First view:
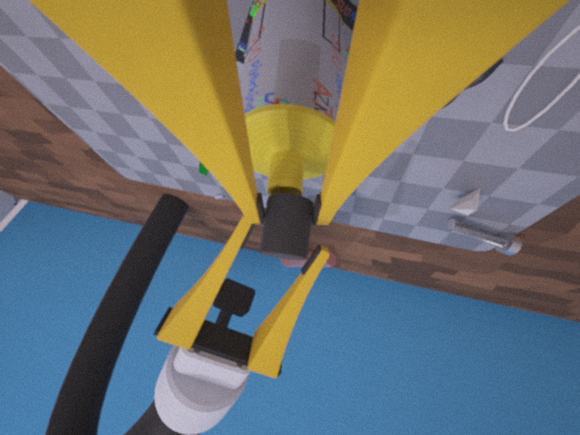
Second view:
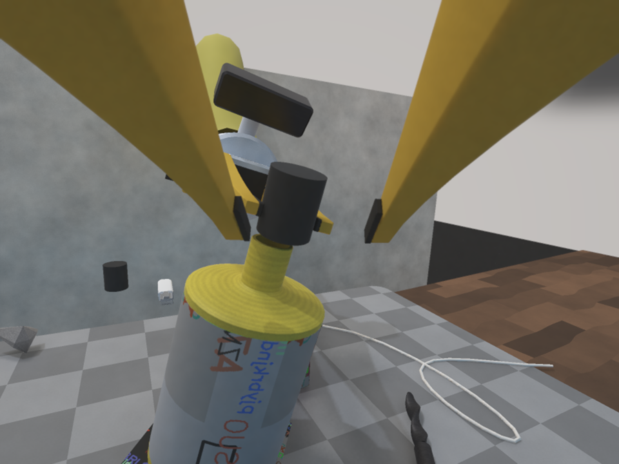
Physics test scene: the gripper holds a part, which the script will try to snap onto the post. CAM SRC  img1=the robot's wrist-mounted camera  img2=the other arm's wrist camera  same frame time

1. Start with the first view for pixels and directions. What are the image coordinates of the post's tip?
(284, 193)
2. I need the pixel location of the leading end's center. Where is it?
(290, 201)
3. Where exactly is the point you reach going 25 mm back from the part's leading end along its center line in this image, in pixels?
(283, 250)
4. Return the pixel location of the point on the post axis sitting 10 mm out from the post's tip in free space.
(282, 211)
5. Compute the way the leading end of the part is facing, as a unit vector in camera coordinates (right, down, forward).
[0.13, -0.96, 0.25]
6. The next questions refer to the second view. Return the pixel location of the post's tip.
(272, 241)
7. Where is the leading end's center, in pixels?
(283, 233)
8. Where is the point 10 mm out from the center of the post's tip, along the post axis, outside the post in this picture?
(279, 219)
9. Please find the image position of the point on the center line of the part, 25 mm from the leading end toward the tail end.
(297, 177)
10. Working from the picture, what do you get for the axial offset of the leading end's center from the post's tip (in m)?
0.0043 m
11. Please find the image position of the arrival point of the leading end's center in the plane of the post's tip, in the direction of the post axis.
(280, 242)
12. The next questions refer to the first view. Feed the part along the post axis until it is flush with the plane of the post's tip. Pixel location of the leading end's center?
(291, 193)
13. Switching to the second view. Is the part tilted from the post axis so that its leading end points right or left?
Right
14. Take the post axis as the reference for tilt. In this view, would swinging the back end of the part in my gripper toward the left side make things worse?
Yes
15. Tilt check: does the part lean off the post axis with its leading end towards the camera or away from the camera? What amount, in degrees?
Away, 6°
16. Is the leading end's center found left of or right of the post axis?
Right
